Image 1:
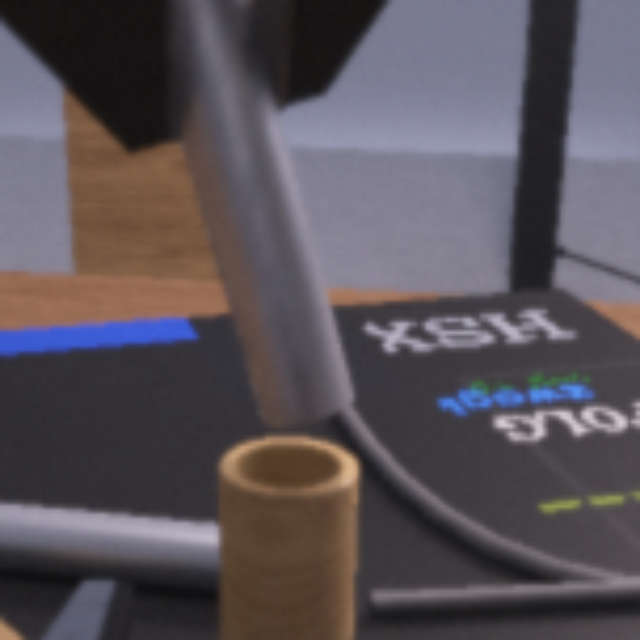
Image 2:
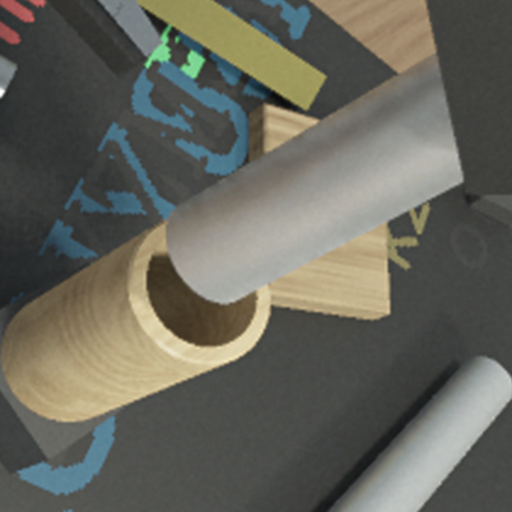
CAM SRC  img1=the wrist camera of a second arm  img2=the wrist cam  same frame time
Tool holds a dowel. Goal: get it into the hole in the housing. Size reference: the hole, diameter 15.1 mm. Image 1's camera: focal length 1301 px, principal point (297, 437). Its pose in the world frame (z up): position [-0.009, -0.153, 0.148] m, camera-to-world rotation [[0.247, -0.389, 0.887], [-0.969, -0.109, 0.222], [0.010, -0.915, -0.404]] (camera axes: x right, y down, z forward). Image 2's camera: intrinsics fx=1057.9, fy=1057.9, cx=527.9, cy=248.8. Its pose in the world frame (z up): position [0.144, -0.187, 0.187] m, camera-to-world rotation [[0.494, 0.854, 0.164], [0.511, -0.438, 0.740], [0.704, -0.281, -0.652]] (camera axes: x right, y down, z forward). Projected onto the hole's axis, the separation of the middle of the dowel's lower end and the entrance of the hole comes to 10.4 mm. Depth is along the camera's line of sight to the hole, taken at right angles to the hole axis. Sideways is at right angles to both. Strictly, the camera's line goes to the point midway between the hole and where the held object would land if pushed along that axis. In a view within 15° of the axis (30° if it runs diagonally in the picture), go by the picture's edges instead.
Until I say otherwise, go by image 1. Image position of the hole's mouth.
(288, 465)
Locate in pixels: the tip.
(307, 407)
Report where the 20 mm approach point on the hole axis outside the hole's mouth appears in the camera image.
(289, 327)
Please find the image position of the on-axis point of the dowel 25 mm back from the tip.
(256, 224)
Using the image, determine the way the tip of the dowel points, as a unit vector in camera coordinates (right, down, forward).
[0.26, 0.91, 0.32]
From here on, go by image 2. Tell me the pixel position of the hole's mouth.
(204, 287)
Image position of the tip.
(210, 252)
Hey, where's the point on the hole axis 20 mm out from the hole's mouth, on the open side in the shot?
(294, 241)
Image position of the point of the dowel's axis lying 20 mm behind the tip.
(340, 179)
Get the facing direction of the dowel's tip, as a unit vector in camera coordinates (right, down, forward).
[-0.82, 0.39, 0.42]
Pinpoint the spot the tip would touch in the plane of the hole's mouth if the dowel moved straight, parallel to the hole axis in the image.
(166, 276)
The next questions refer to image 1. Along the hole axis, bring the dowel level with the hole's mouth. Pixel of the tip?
(306, 478)
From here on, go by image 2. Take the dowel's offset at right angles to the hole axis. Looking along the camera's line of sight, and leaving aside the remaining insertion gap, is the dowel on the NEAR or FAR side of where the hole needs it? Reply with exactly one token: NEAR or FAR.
NEAR
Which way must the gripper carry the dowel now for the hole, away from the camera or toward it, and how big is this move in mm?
Away from the camera, 4 mm.
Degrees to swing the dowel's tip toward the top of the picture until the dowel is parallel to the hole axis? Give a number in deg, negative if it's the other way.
1
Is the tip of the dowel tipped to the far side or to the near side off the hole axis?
near side
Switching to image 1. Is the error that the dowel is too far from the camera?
No
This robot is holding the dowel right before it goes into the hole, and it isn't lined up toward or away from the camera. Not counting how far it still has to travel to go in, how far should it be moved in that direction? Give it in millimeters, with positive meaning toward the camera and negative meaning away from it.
-4 mm
